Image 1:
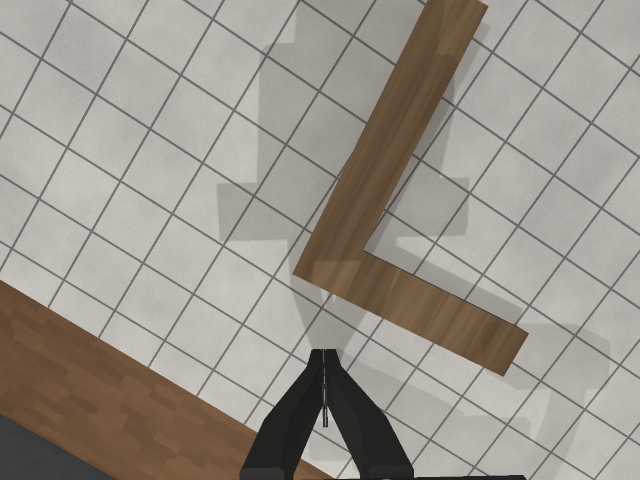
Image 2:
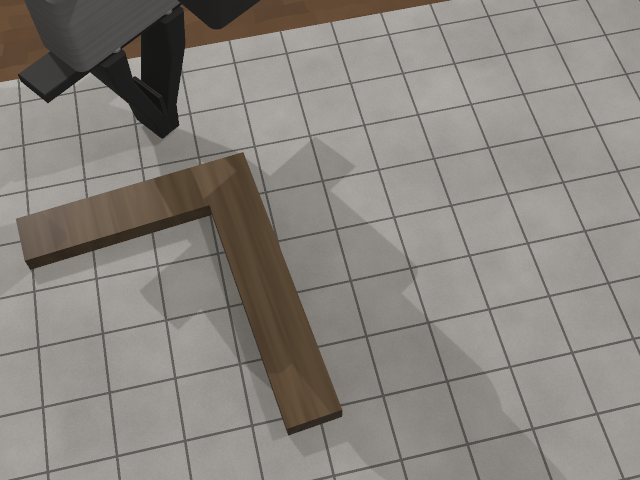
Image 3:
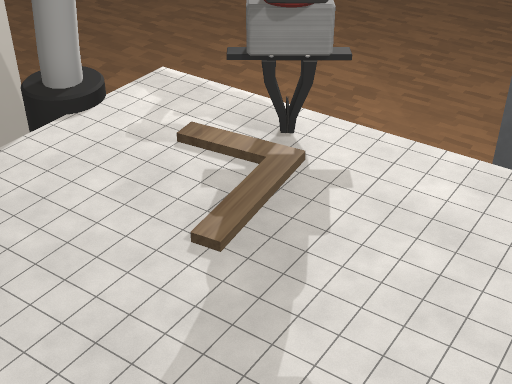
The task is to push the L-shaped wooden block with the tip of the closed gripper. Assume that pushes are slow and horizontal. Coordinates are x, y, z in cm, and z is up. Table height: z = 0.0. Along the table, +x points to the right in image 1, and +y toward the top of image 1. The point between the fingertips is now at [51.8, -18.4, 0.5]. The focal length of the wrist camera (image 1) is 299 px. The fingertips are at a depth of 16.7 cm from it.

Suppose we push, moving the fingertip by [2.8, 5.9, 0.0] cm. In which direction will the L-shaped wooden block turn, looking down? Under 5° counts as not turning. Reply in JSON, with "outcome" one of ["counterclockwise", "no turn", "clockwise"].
{"outcome": "no turn"}

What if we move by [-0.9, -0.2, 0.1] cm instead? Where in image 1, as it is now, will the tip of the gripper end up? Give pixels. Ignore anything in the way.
[307, 372]
